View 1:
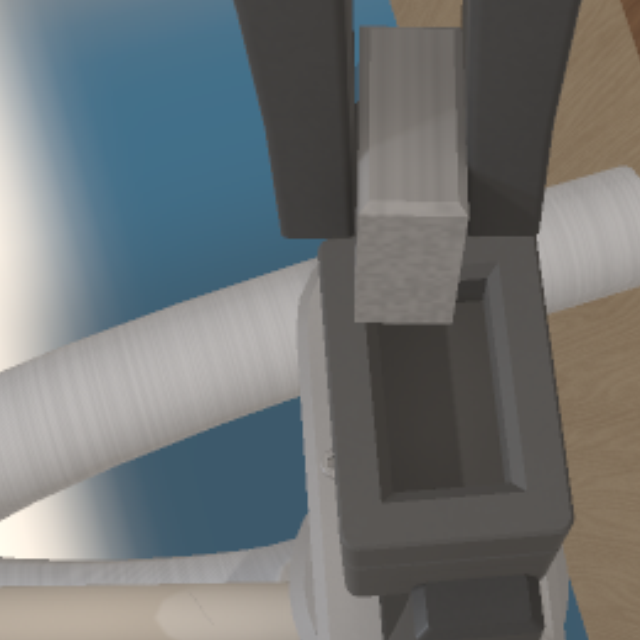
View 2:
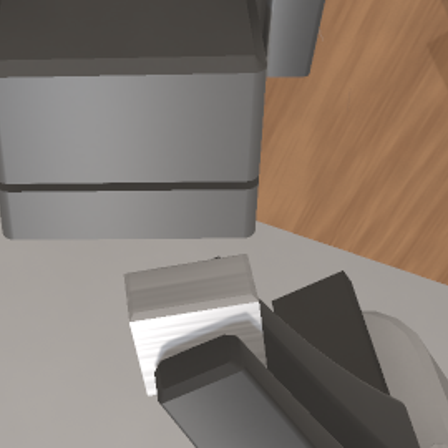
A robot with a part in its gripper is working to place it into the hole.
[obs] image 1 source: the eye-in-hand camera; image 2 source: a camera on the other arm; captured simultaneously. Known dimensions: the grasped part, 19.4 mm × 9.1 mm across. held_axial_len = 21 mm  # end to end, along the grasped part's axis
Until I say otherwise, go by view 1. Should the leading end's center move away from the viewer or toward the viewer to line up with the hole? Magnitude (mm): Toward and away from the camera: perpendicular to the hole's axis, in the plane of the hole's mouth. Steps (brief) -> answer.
View 1: leading end at (402, 237), hole at (441, 378)
View 2: leading end at (188, 283), hole at (127, 178)
Let g be the gap along the axis, d the offset away from view 1's camera, and s the offset to the right in view 1
s ≈ -5.1 mm
In view 1 it looks 12.9 mm out along the axis: 0.3 g + 0.95 d + 0.05 s = 12.9
In view 2 it looks 16.0 mm out along the axis: 0.71 g - 0.11 d - 0.69 s = 16.0
Solving: g = 18.8 mm, d = 7.9 mm
Final answer: Toward, 7.9 mm
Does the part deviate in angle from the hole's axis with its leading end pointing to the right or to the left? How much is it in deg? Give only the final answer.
Left, 1 deg
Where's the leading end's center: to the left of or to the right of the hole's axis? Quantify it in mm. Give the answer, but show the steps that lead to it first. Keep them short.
Leading end at (402, 237), hole at (441, 378)
Gap along the axis ≈ 18.7 mm
Pushed straight in, it lands at (399, 303)
Its miss has a component of 47.7 px to the left
Scale that way ≈ 9.43 px/mm
Offset = 47.7 / 9.43 = 5.1 mm
Final answer: Left, 5.1 mm
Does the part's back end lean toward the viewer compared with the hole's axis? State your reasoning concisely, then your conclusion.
Leading end at (402, 237)
20 mm back along its center line: (412, 120)
If it were straight, that would be at (405, 147)
The difference has a component of 28.5 px away from the viewer
At about 10.61 px/mm, that's 28.5 / 10.61 = 2.7 mm
Its back end leans asin(2.7 / 20) = 8° that way, so its leading end points toward the viewer
Final answer: No
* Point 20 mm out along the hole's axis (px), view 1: (449, 315)
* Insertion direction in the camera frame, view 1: [0.02, 0.39, 0.92]
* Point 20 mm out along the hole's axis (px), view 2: (130, 271)
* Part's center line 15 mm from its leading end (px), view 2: (199, 342)
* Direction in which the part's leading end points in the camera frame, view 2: [-0.18, -0.77, -0.61]
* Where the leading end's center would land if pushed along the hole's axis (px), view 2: (190, 195)
